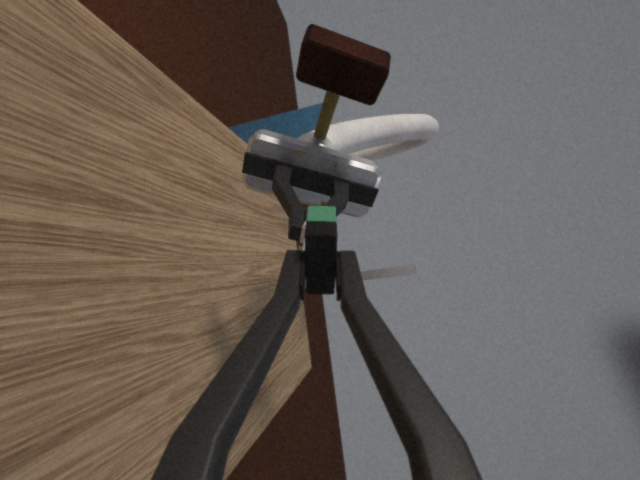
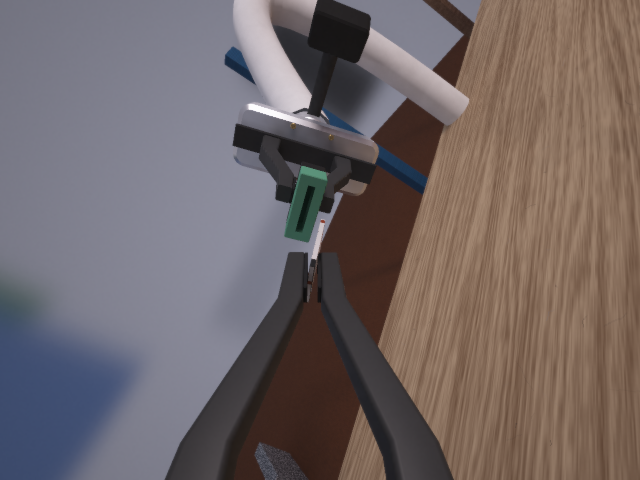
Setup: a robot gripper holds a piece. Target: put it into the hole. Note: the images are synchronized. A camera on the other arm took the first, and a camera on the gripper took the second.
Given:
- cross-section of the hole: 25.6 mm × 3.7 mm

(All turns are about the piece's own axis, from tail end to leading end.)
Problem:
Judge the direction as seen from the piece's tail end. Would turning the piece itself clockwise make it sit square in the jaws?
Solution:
no

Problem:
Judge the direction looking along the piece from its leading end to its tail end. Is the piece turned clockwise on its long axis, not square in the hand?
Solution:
no

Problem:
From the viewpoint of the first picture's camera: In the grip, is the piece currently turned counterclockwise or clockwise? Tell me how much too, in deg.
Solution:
6° counterclockwise

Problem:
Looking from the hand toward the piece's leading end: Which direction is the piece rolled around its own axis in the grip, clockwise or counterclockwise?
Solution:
clockwise
